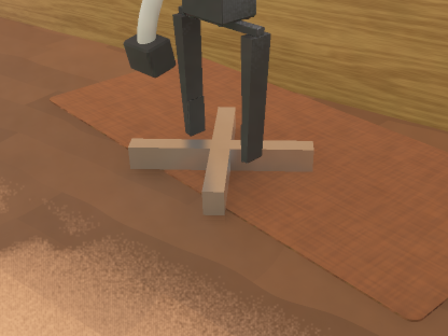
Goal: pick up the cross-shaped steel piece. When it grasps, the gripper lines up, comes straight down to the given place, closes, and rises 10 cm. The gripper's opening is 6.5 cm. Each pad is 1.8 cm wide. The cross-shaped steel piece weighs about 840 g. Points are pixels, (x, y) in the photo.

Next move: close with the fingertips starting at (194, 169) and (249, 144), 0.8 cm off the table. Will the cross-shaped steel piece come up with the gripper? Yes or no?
Yes
